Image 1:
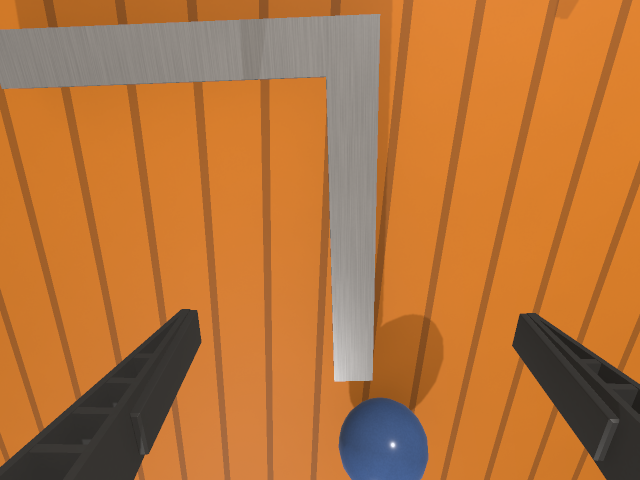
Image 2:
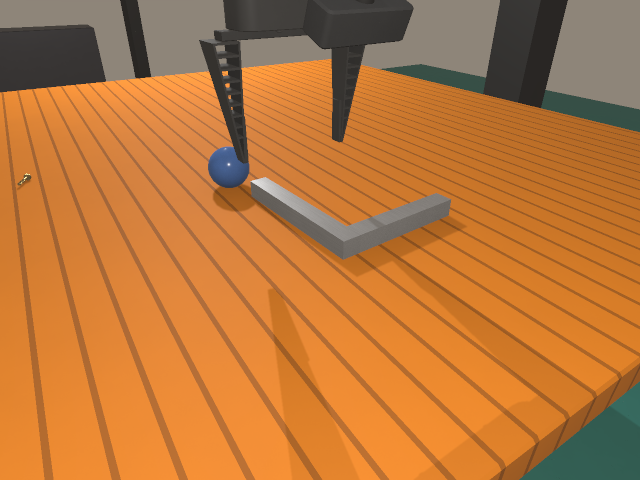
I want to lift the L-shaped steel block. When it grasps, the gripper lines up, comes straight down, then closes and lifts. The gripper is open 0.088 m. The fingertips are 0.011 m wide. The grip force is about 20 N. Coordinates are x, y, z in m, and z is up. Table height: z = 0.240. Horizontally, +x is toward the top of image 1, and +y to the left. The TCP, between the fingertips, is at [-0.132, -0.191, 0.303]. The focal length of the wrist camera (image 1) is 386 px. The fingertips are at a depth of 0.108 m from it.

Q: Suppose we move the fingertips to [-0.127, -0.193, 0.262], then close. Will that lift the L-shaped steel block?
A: No

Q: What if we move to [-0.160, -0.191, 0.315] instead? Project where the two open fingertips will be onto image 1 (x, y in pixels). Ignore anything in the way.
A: [198, 436] and [516, 440]

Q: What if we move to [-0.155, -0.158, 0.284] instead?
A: [129, 349] and [382, 352]

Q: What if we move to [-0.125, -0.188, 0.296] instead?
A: [192, 290] and [498, 293]
